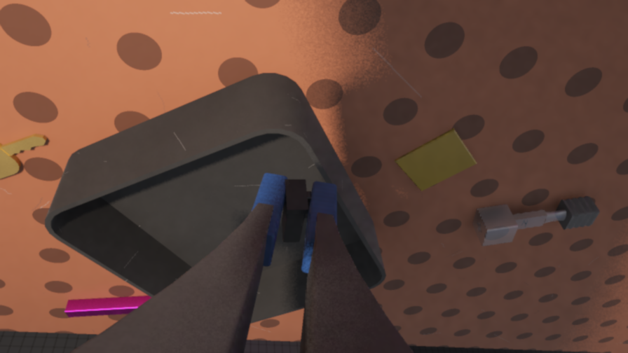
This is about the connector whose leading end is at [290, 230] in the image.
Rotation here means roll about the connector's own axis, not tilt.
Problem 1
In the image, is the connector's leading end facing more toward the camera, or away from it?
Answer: Away
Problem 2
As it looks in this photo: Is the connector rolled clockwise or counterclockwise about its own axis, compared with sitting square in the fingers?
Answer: Counterclockwise
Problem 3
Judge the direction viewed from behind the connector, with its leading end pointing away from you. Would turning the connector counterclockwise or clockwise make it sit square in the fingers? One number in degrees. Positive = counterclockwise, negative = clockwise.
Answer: -11.7
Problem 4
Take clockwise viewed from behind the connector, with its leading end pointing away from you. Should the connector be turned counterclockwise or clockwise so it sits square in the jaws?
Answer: Clockwise
